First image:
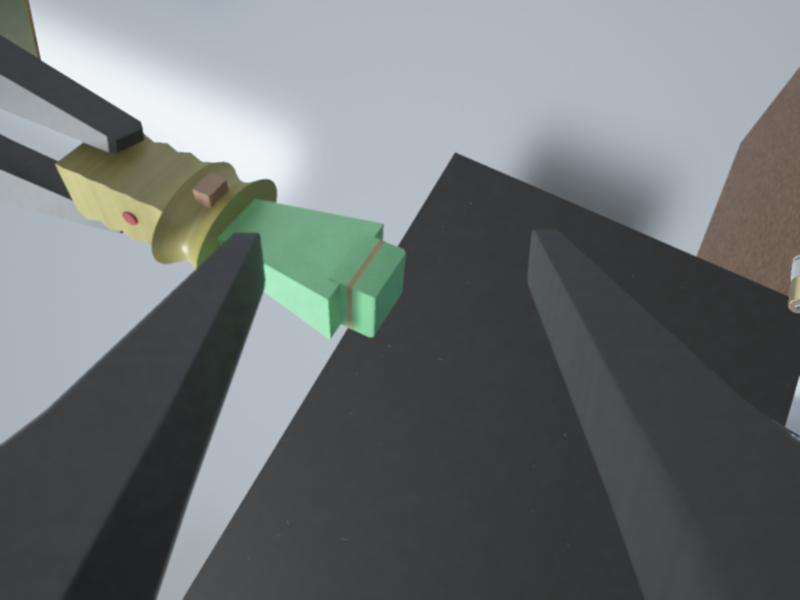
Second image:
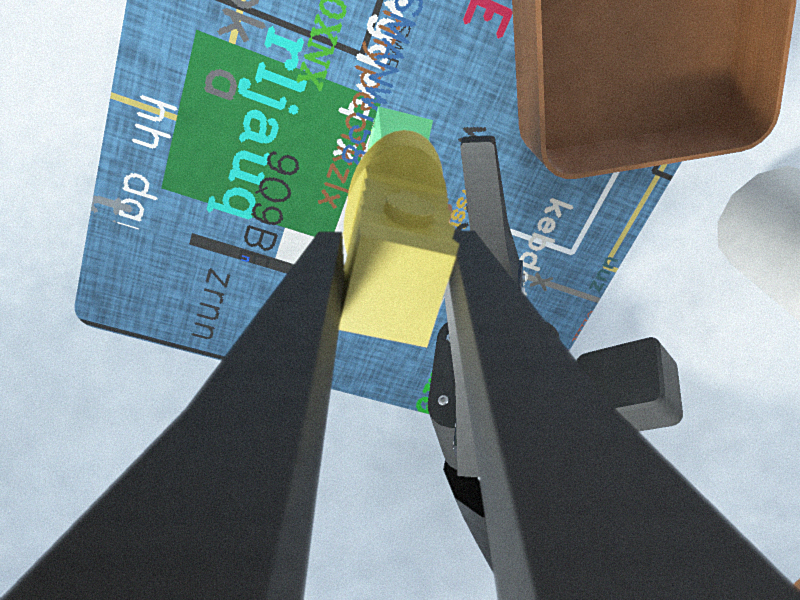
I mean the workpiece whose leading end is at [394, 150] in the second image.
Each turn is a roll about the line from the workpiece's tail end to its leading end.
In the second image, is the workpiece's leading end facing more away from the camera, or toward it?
Away
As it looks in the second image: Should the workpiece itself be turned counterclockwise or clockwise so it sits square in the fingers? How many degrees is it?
14° counterclockwise
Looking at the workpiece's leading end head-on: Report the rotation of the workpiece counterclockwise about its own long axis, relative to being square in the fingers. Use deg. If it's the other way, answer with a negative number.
+14
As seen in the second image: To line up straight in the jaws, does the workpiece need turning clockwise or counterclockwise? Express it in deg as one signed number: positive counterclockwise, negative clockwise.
+14
